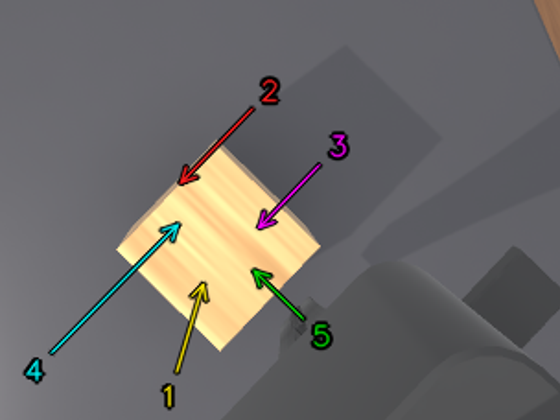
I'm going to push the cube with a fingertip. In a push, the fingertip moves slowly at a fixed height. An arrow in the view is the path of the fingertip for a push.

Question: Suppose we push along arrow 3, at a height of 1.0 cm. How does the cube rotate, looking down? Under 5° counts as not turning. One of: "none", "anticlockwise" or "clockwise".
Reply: clockwise
